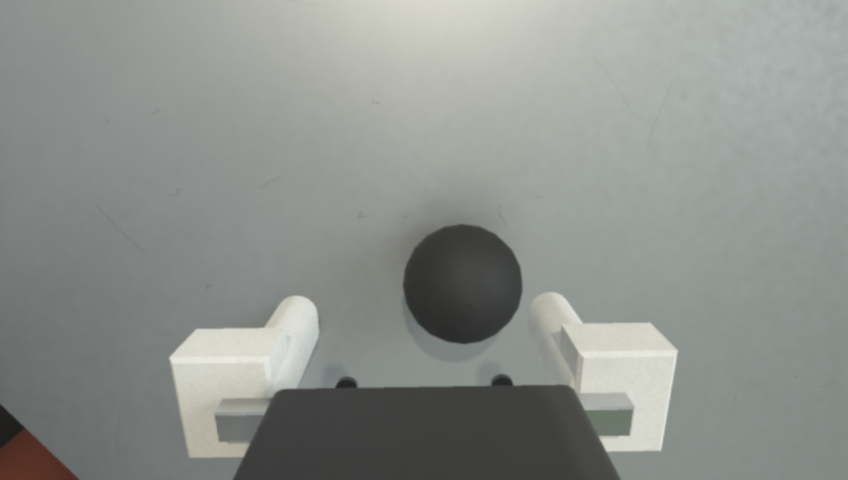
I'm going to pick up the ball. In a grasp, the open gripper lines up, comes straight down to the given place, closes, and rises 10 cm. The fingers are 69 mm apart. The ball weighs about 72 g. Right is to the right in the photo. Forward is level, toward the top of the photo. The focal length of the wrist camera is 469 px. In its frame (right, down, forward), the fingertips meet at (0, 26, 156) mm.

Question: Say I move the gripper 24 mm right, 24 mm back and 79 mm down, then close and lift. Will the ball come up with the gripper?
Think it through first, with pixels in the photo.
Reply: Open fingertips: (401, 291) and (537, 289)
Their height above the table: 36 mm
Way in: clear.
The fingers overlap it by 25 mm from their tips.
Width at the pads: 59 mm
Once gripped, the pads press on it about 10° from head-on.
Weight: about 72 g
Center of mass: (462, 283), 2 mm horizontally from the middle of where it's gripped
The pads can hold that.
Answer: Yes.
